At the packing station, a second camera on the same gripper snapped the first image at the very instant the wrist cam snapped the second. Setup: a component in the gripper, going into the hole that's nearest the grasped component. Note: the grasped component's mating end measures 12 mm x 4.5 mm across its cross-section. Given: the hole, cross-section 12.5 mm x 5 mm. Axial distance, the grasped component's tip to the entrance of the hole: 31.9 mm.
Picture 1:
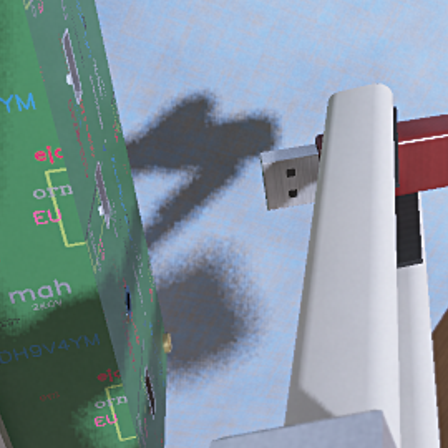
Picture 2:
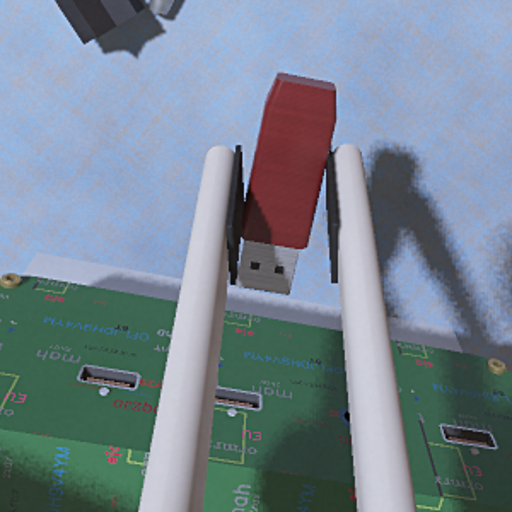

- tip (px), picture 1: [263, 182]
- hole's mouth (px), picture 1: [102, 194]
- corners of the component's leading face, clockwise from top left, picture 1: [259, 152], [261, 163], [267, 211], [265, 199]
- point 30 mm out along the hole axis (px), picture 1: [252, 171]
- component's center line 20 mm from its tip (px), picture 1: [357, 165]
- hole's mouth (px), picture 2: [233, 397]
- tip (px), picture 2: [262, 286]
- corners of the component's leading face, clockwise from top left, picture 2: [235, 276], [288, 285], [289, 296], [234, 287]
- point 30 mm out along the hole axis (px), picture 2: [260, 284]
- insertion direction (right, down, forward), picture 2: [-0.23, 0.95, 0.23]
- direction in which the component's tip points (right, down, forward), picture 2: [-0.21, 0.95, 0.23]
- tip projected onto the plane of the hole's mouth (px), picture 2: [232, 410]
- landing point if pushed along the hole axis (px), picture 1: [100, 207]

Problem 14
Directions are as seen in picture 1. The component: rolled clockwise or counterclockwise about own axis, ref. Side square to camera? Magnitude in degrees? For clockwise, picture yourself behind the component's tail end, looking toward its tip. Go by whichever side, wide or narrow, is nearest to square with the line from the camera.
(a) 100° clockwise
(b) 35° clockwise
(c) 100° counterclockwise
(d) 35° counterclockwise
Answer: d

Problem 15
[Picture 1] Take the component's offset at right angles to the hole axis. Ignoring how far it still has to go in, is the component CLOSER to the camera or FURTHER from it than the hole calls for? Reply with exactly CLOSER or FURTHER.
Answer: CLOSER

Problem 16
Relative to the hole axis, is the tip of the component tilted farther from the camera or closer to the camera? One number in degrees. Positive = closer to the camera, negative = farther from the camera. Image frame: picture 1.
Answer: -1

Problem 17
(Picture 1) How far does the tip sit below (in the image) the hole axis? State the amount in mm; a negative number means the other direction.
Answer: 2.5

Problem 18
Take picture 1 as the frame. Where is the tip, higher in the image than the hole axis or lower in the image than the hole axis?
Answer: lower

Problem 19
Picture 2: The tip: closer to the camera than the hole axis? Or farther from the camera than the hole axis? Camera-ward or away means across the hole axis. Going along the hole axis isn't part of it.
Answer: closer

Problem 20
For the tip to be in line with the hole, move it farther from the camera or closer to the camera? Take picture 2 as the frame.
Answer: farther

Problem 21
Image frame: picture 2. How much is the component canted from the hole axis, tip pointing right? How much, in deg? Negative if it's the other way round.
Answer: 1
